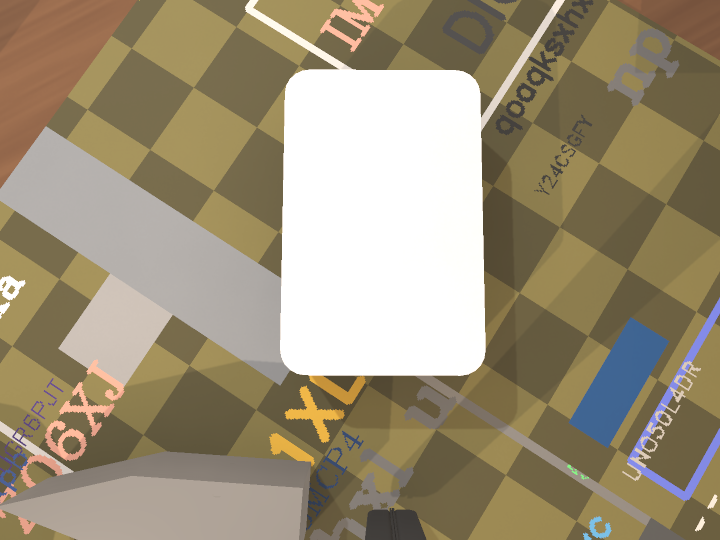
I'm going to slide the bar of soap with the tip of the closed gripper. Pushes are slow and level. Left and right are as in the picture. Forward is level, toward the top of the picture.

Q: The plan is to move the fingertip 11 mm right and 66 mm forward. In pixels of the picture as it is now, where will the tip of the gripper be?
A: [424, 302]

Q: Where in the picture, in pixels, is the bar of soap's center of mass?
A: [380, 226]

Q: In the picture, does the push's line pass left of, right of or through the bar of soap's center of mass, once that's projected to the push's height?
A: Right of it

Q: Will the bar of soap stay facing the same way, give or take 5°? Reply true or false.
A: false
